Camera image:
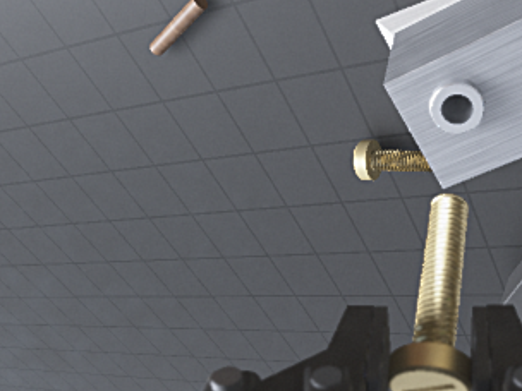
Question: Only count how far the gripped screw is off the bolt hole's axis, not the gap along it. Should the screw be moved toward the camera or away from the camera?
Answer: away from the camera
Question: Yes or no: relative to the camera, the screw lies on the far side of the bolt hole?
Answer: No
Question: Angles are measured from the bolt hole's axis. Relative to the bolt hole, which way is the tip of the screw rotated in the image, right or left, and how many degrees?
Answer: Right, 3 degrees
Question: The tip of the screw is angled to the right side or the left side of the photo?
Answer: It is angled to the right side.
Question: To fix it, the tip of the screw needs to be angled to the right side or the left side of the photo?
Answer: It needs to be angled to the left side.
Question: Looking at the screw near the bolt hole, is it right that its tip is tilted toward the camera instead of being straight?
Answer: Yes
